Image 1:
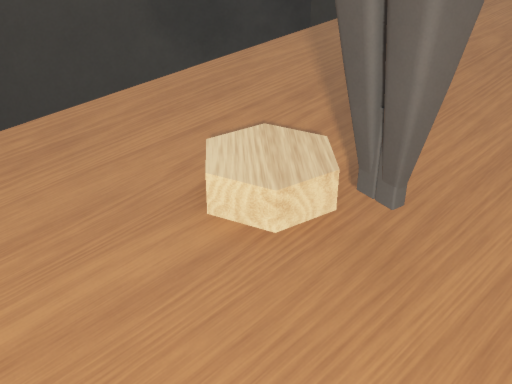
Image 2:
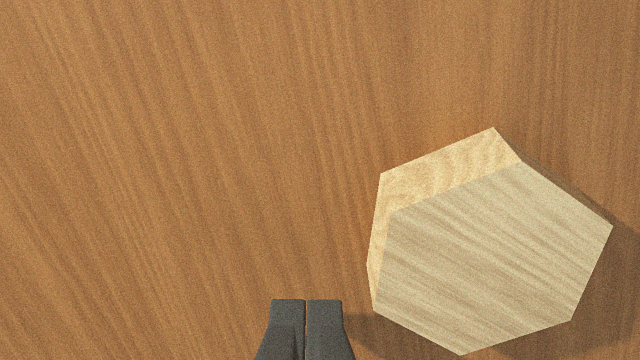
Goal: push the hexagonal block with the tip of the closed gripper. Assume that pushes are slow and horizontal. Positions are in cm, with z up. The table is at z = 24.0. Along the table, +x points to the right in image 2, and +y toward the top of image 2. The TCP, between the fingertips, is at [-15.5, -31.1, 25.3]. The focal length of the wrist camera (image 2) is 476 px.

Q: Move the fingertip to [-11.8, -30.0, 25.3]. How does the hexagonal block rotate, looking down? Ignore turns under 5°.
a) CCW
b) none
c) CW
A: a
